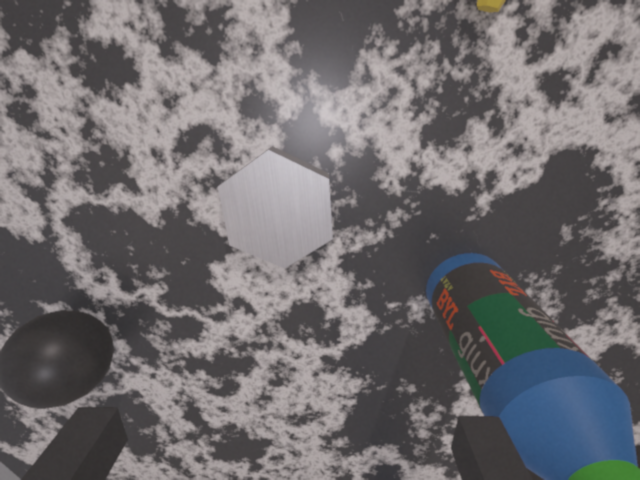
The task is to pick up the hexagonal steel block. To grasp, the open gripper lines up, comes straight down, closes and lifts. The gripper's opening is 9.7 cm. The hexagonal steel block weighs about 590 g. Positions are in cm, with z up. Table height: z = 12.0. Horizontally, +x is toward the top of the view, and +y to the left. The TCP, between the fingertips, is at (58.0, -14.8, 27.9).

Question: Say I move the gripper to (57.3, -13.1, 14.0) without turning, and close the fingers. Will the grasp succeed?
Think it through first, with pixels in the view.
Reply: Open fingertips: (214, 245) and (356, 247)
Their height above the table: 2.0 cm
Way in: clear.
Between the pads: nothing. They close 0.3 cm short of it.
Answer: No.

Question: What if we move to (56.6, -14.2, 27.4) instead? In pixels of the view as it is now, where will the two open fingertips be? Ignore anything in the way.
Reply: (127, 436) and (424, 443)

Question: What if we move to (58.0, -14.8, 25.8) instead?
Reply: (157, 366) and (432, 372)
